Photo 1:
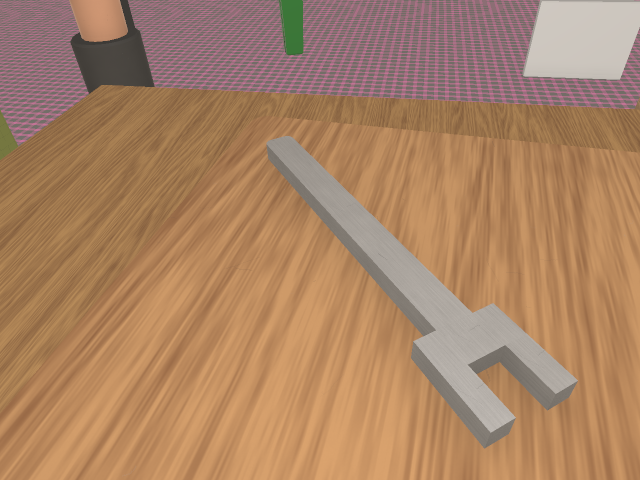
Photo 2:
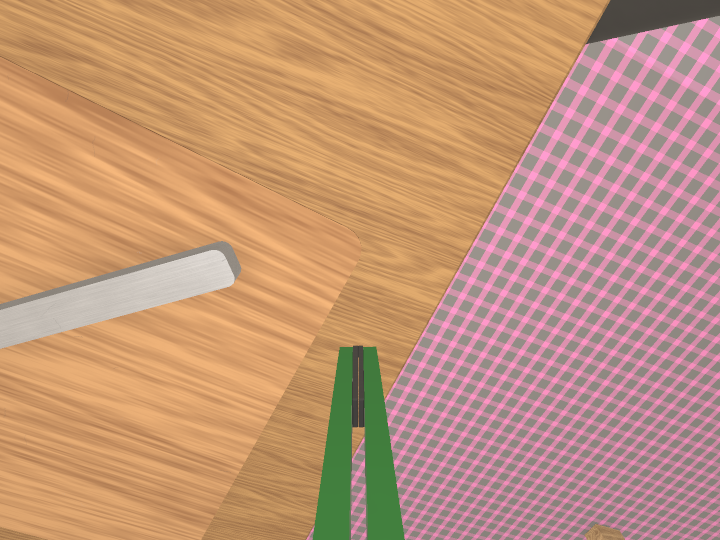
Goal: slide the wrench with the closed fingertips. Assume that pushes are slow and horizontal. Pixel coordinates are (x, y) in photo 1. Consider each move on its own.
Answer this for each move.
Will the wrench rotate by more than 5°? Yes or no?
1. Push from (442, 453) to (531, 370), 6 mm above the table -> Yes
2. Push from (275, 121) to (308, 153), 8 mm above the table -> No
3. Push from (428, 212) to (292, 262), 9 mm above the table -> Yes
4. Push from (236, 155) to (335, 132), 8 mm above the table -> Yes
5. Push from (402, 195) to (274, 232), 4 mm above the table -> Yes
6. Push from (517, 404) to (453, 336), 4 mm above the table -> No
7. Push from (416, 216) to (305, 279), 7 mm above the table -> Yes
